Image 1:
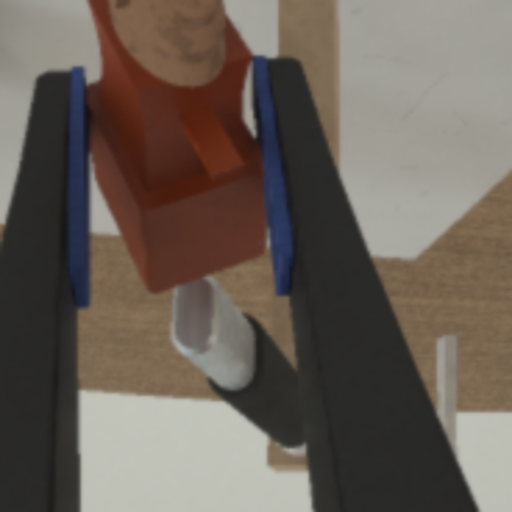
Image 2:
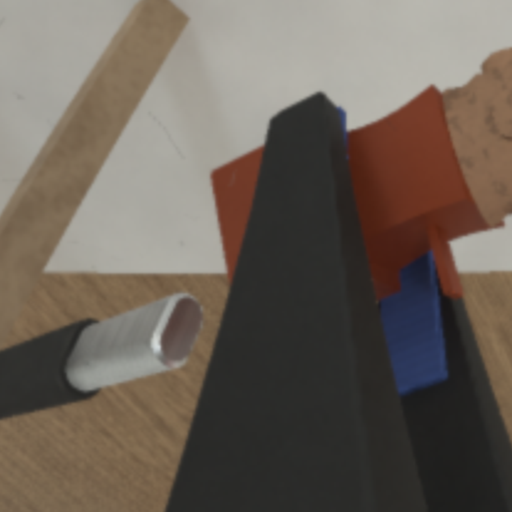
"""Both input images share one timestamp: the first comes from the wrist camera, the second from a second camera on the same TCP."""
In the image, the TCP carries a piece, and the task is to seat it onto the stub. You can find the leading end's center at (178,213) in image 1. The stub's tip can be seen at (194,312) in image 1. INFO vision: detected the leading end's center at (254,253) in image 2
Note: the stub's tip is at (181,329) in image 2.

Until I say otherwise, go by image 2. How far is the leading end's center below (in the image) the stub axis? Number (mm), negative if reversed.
-6.3
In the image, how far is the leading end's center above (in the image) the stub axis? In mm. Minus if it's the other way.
+6.3
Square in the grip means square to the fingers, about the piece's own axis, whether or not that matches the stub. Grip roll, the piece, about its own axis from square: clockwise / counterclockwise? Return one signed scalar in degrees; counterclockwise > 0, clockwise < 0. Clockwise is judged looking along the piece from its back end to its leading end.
+19.3
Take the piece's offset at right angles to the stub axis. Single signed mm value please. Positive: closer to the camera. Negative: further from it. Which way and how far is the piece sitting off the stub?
-7.7
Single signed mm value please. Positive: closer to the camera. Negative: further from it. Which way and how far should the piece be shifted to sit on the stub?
7.7
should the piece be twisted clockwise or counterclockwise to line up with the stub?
clockwise
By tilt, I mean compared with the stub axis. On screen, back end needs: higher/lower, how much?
Lower, 3.4°
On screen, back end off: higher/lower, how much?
Higher, 3.4°
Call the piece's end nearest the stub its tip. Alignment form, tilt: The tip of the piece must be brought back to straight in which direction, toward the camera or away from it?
The tip must be brought back 20.7° away from the camera.
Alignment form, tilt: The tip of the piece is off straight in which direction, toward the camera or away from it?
The tip is off straight by 20.7° toward the camera.
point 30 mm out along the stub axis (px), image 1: (129,242)
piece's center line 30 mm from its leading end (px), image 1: (167,40)
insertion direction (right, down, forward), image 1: [0.24, 0.44, 0.86]
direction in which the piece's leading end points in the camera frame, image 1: [0.03, 0.70, 0.71]
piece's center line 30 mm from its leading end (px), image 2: (452,164)
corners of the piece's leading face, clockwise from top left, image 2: (208,168), (272,201), (300,335), (233,313)
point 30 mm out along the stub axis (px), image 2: (326,282)
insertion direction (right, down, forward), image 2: [-0.70, 0.30, 0.65]
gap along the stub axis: 10.9 mm
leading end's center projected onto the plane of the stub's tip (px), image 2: (207,271)
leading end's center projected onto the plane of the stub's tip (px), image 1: (197,240)
